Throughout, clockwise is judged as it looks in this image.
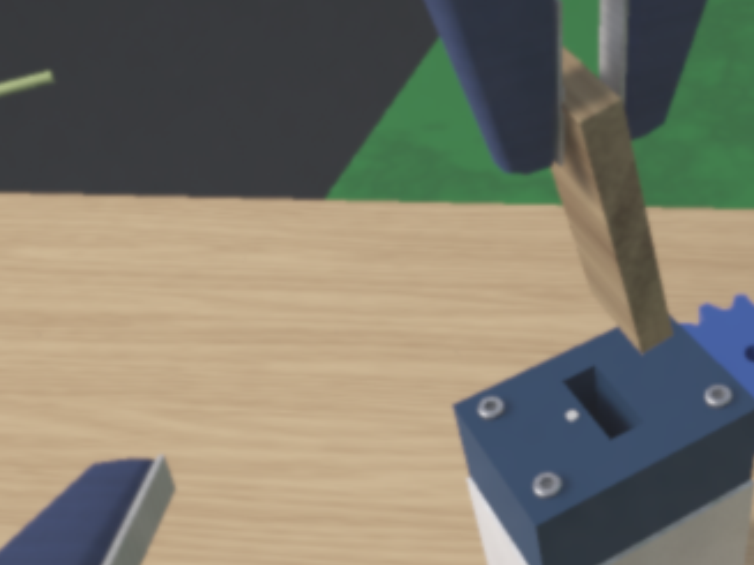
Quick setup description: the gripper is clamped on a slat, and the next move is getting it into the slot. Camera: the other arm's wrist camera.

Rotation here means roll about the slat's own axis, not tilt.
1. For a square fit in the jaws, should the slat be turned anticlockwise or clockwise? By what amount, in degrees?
2° anticlockwise
